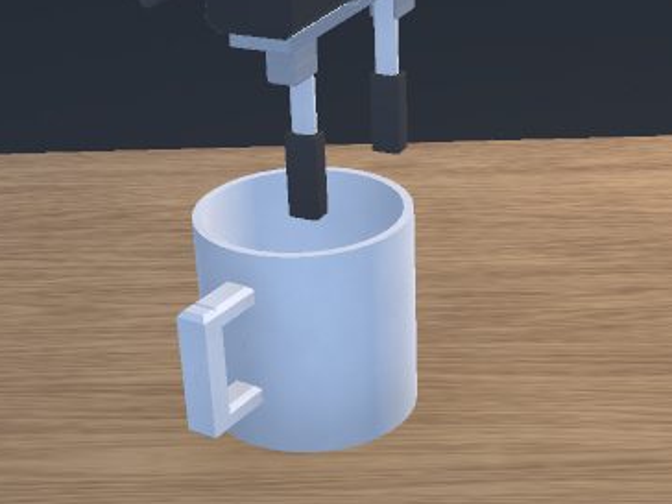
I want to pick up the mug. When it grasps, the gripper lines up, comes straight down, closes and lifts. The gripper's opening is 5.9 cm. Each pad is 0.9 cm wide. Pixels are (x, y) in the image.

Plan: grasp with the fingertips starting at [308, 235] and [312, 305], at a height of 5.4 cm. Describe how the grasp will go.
A finger hits the mug on the way in.
